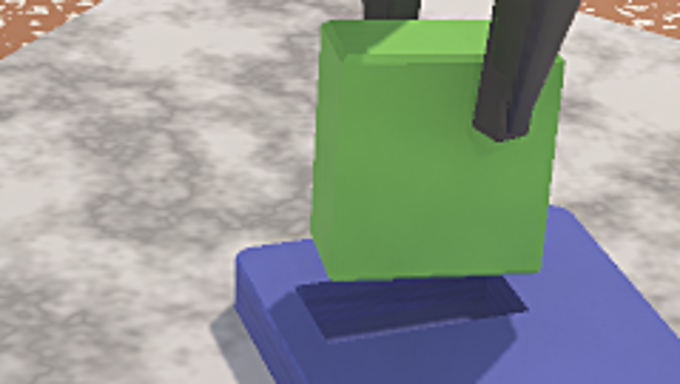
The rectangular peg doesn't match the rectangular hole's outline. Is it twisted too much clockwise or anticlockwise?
clockwise
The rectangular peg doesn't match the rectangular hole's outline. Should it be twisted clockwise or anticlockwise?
anticlockwise
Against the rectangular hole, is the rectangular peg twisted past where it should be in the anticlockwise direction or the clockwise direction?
clockwise
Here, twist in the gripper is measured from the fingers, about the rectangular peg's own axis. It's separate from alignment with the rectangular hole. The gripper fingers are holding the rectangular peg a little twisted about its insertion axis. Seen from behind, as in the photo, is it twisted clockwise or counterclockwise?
Clockwise
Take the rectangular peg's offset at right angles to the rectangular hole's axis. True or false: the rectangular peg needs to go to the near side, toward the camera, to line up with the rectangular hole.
True
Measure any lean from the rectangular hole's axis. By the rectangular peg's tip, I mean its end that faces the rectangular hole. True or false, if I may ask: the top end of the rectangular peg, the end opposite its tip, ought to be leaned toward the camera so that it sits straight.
True
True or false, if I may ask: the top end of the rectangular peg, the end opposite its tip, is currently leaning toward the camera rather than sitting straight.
False
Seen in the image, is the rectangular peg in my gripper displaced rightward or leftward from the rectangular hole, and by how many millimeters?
Rightward, 1.6 mm
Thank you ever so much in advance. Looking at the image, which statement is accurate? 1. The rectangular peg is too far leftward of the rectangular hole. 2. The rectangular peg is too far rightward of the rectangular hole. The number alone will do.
2
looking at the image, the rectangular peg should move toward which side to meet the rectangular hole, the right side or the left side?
the left side
